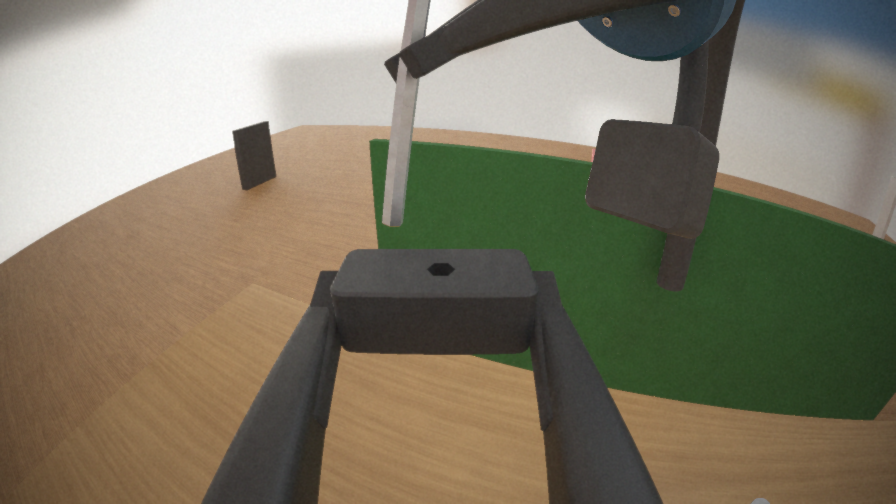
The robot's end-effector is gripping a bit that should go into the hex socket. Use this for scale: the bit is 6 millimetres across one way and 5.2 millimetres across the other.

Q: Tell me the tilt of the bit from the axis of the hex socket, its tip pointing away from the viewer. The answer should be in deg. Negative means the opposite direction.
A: -4.1
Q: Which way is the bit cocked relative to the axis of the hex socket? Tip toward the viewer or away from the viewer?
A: Toward
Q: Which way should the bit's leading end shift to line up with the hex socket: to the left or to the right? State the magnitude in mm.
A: Right, 11.2 mm
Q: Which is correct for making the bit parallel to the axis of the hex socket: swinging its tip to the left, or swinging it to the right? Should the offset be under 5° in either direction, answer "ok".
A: Right
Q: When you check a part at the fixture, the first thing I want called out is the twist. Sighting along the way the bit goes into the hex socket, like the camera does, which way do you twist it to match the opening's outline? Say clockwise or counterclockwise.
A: clockwise
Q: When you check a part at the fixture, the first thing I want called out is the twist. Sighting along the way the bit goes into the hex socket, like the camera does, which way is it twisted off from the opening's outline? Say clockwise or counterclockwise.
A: counterclockwise
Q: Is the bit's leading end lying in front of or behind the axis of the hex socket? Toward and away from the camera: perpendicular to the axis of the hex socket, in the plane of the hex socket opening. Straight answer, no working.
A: Behind
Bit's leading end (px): [392, 223]
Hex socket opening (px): [441, 269]
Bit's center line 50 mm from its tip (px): [413, 38]
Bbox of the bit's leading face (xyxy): [382, 220, 402, 227]
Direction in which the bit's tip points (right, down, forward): [-0.14, 0.91, 0.38]
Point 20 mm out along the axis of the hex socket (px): [440, 179]
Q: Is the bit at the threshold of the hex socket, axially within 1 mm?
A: Yes
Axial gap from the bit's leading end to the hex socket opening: 0.5 mm
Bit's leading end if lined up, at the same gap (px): [441, 267]
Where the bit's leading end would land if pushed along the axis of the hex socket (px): [392, 225]
